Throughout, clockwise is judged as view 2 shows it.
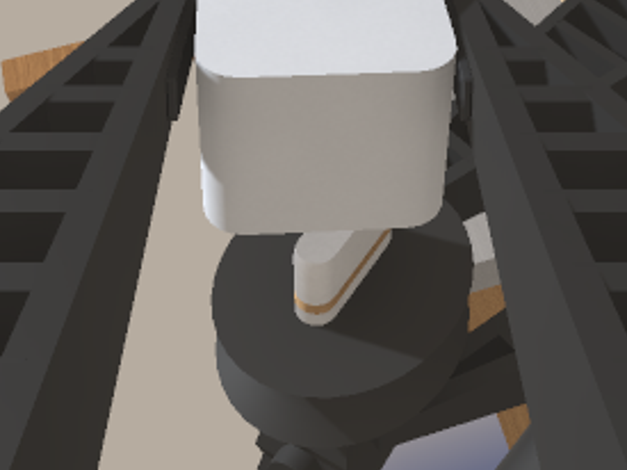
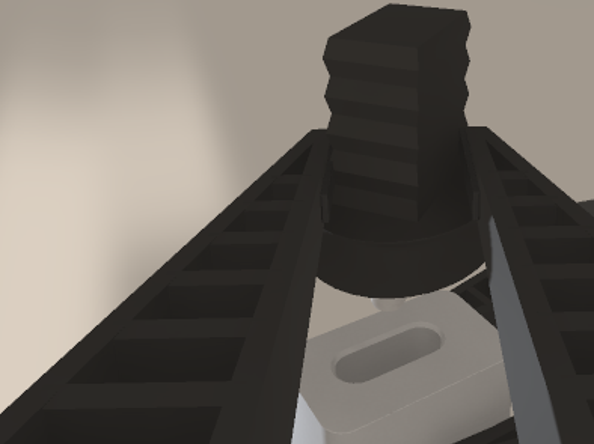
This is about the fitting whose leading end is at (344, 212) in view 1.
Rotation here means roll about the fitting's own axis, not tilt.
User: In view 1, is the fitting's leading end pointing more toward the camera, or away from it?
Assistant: Toward

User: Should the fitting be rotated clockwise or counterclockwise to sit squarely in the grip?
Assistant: Counterclockwise
